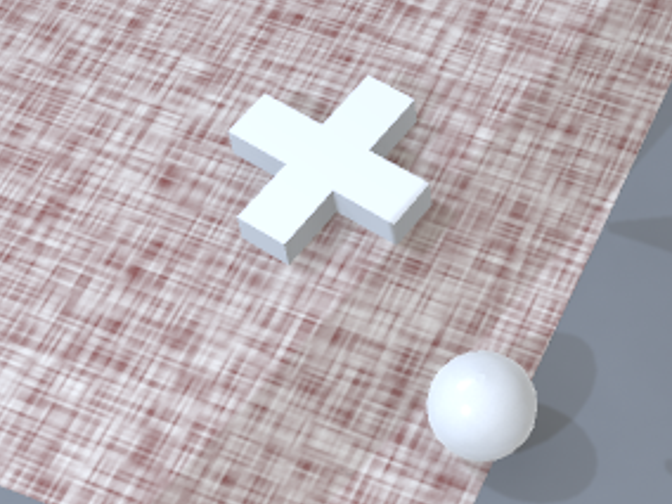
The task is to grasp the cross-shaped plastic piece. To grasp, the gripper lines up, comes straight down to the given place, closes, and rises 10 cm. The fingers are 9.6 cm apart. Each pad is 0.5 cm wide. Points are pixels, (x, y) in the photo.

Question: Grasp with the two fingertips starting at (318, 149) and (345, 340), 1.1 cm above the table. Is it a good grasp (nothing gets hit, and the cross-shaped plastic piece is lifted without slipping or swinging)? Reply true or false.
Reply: false
